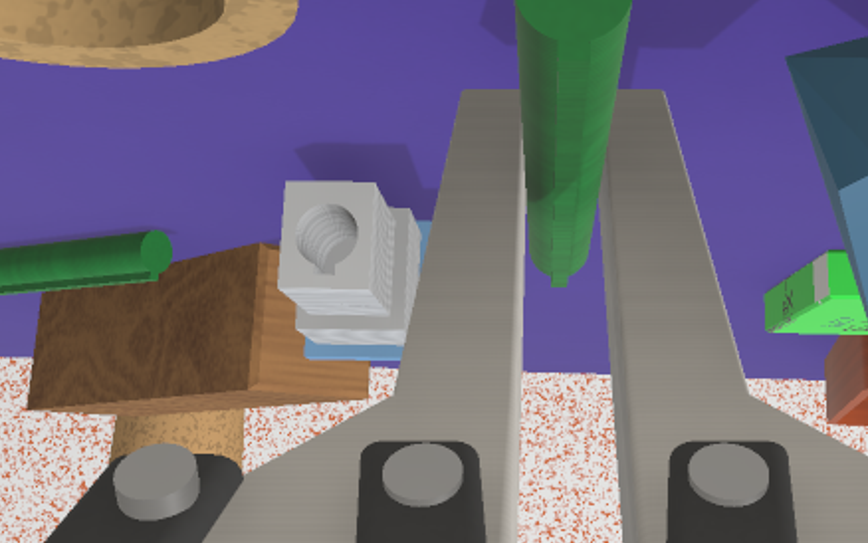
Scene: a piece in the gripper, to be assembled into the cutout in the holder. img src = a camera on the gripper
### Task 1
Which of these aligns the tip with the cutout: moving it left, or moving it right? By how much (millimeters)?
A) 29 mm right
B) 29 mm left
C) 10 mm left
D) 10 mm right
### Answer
B

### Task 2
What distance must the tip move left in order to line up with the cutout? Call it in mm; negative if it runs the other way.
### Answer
+29

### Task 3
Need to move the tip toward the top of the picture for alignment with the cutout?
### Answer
yes

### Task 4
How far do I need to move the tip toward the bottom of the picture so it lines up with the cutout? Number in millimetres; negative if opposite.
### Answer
-3

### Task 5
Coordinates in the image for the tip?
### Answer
(558, 248)

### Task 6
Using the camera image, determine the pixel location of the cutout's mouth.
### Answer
(326, 234)

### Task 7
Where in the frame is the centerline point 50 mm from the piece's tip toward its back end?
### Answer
(565, 137)

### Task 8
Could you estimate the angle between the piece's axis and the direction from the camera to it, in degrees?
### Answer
11°

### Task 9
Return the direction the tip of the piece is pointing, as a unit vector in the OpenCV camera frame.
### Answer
[0.00, 0.30, 0.95]

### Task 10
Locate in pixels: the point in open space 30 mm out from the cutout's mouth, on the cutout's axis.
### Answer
(281, 178)

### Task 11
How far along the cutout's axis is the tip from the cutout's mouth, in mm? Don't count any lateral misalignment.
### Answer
Can't tell exactly from nearly end-on: roughly 0 to 19 mm. A side view would help.

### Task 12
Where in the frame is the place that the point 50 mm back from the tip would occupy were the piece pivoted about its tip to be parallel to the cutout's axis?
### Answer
(565, 137)

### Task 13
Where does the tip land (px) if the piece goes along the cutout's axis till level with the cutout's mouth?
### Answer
(558, 259)
